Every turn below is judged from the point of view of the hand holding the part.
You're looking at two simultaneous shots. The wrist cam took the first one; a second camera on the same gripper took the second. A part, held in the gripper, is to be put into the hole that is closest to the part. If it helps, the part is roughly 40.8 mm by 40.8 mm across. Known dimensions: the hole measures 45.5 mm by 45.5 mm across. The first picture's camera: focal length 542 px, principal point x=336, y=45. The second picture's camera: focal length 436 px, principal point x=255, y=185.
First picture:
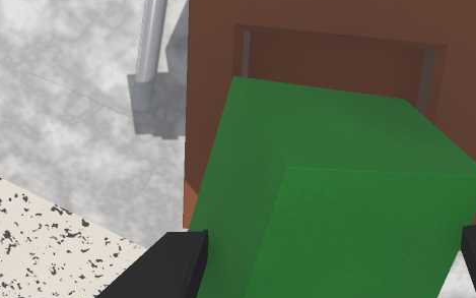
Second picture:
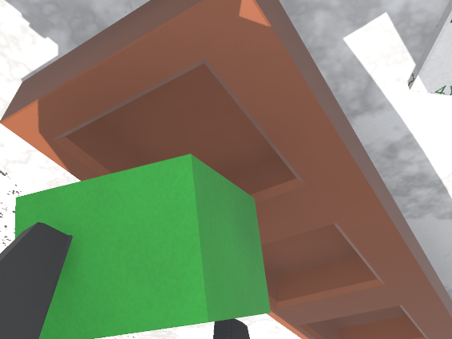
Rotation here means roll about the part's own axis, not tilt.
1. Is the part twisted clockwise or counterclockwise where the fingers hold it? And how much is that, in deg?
21° clockwise
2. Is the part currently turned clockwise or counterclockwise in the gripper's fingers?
clockwise
